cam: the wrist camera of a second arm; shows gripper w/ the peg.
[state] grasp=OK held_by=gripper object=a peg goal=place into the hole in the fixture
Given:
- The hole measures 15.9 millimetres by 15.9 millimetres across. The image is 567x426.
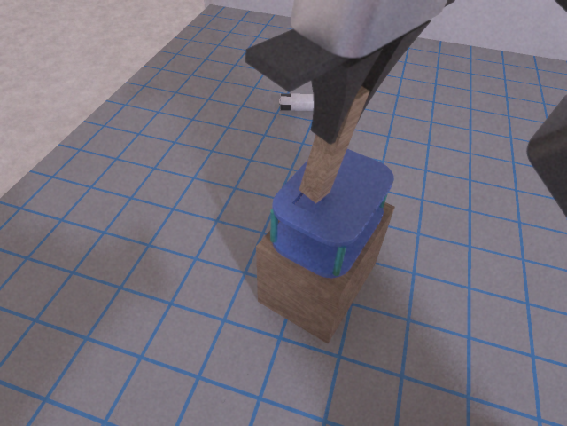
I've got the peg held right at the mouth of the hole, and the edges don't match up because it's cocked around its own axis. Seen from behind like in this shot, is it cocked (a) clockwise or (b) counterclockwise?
a
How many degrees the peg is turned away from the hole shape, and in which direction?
9° clockwise
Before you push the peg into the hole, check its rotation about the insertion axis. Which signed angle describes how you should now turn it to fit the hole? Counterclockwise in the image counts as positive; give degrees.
+9°
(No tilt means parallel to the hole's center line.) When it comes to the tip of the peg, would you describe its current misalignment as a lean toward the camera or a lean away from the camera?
Away
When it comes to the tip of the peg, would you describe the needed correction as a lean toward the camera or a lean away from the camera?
Toward
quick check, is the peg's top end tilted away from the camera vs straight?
no
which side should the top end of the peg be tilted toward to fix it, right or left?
left
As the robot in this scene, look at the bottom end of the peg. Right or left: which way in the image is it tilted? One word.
left
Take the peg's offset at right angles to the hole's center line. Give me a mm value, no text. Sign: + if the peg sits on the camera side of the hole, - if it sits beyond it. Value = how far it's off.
-6
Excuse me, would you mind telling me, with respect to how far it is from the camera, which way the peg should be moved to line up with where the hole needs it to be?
Nearer the camera
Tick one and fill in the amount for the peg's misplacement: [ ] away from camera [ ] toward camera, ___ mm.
Away from camera, 6 mm
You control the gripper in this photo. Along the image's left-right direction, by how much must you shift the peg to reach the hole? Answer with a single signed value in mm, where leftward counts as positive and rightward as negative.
+3 mm
